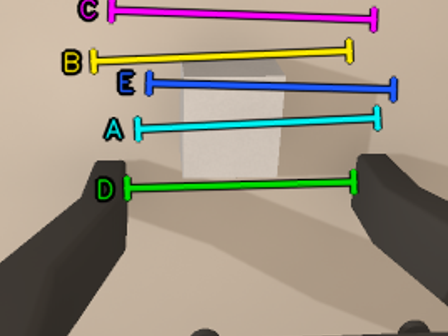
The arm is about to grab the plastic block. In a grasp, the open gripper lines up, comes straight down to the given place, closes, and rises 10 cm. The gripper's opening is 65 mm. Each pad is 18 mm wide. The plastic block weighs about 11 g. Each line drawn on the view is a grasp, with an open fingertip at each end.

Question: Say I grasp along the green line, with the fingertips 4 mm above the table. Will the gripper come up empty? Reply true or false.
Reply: true
